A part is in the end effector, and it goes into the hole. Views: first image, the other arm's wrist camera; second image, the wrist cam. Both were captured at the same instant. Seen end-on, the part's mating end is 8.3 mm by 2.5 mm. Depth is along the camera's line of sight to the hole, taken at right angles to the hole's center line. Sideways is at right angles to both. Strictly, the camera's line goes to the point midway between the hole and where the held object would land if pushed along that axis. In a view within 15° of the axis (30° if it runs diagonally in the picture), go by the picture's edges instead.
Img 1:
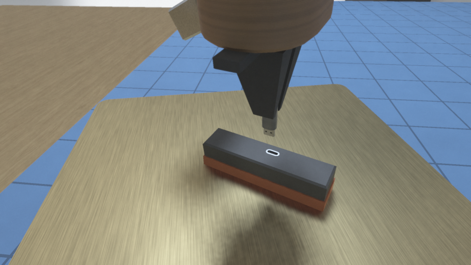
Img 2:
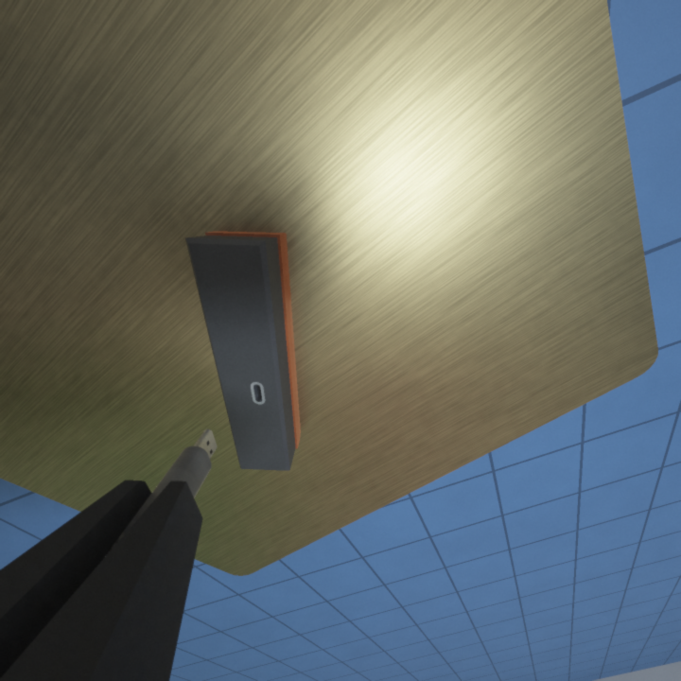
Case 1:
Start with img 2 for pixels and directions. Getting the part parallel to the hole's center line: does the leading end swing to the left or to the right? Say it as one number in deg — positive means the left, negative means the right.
0
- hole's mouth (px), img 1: (272, 152)
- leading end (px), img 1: (269, 134)
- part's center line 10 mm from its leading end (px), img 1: (269, 123)
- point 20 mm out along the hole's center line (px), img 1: (273, 132)
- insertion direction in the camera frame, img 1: [0.06, 0.77, 0.63]
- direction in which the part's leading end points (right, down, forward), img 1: [0.06, 0.77, 0.63]
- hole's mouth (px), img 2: (257, 393)
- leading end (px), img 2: (211, 438)
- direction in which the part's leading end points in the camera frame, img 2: [0.03, -0.44, 0.90]
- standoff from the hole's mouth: 22.5 mm
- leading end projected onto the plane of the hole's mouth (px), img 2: (240, 392)
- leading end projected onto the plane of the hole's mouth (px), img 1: (268, 158)
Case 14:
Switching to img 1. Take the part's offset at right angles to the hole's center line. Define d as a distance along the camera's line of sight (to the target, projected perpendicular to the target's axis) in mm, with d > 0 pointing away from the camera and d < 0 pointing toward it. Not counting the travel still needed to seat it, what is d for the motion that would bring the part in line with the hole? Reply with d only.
6.0
